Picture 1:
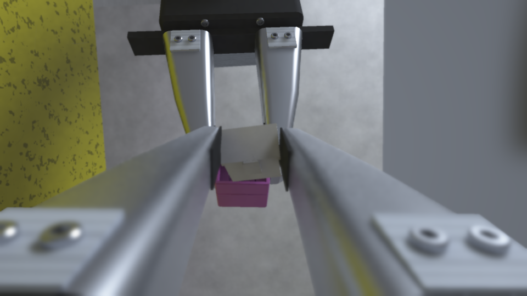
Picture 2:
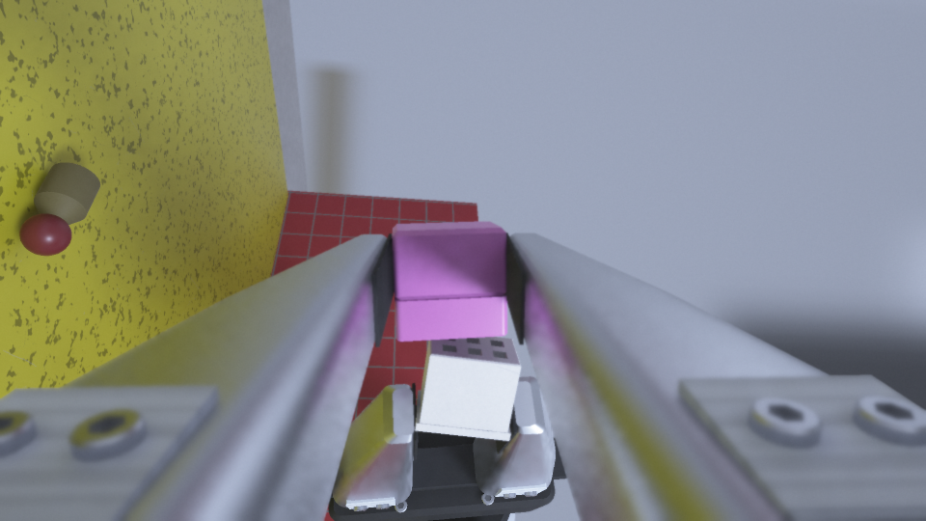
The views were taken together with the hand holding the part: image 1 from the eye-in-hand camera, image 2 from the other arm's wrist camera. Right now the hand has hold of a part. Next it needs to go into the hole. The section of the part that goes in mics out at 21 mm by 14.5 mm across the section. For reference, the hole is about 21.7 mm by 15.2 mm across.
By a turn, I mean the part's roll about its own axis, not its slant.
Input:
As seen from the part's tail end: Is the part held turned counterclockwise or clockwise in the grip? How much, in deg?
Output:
counterclockwise, 4.1°
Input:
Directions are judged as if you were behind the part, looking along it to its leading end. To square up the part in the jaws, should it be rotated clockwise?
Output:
yes
